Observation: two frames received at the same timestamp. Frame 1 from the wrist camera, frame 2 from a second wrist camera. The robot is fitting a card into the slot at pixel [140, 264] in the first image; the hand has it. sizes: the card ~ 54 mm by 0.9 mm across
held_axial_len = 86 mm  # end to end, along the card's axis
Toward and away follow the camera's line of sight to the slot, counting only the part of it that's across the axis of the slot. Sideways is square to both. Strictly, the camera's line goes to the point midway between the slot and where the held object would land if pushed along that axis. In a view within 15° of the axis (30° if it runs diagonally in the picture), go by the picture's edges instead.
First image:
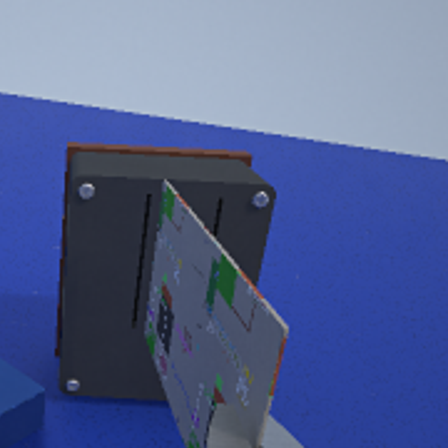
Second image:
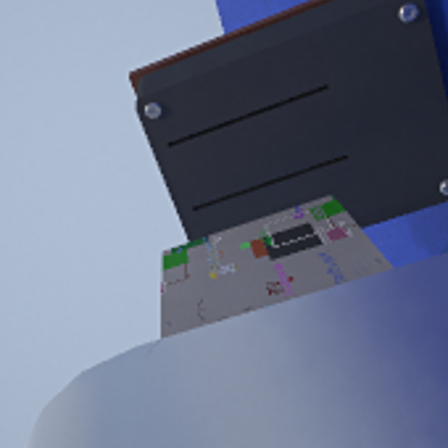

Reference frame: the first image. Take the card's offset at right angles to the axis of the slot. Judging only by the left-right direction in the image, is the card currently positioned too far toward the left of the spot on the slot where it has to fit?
No

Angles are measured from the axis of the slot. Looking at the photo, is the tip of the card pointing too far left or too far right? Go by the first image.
It's pointing too far left.

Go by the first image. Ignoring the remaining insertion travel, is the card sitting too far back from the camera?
No.

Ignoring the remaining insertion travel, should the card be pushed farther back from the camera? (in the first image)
Yes.
